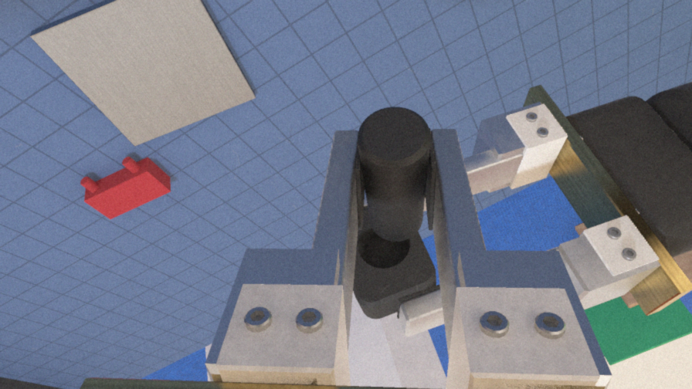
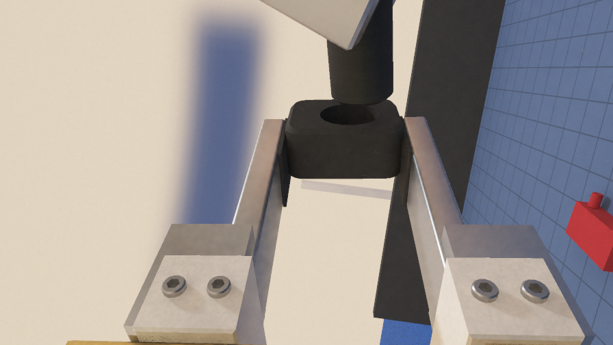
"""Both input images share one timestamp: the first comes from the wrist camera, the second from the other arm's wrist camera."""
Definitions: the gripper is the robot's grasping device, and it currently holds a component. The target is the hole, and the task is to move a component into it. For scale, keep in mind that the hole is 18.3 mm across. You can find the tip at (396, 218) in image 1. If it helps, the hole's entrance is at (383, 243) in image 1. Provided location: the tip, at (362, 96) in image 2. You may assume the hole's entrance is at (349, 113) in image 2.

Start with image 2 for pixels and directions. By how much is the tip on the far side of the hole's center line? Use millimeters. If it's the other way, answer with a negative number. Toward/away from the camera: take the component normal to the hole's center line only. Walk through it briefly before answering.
Image 2: tip at (362, 96), hole at (349, 113)
Image 1: tip at (396, 218), hole at (383, 243)
Let g be the gap along the axis, d the offset away from image 2's camera, and s the offset to the right in image 2
s ≈ 3.8 mm
In image 2 it looks 5.0 mm out along the axis: 0.94 g + 0.35 d - 0.01 s = 5.0
In image 1 it looks 6.2 mm across the axis (right is positive): -1.0 d - 0.08 s = 6.2
Solving: g = 7.8 mm, d = -6.5 mm
Answer: -6.5

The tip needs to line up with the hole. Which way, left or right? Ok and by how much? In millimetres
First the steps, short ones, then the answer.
Tip at (362, 96), hole at (349, 113)
Gap along the axis ≈ 7.8 mm
Pushed straight in, it lands at (361, 121)
Its miss has a component of 12.5 px right
Scale that way ≈ 3.31 px/mm
Offset = 12.5 / 3.31 = 3.8 mm
Answer: left, 3.8 mm

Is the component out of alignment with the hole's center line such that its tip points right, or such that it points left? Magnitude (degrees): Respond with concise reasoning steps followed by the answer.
Tip at (362, 96)
10 mm back along its center line: (360, 62)
If it were straight, that would be at (363, 61)
The difference has a component of 2.4 px left
At about 3.64 px/mm, that's 2.4 / 3.64 = 0.7 mm
Its rear end leans asin(0.7 / 10) = 4° that way, so its tip points right
Answer: right, 4°
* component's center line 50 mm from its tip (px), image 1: (393, 136)
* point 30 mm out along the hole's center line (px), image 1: (372, 202)
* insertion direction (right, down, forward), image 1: [0.17, 0.48, 0.86]
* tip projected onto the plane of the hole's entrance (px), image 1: (397, 227)
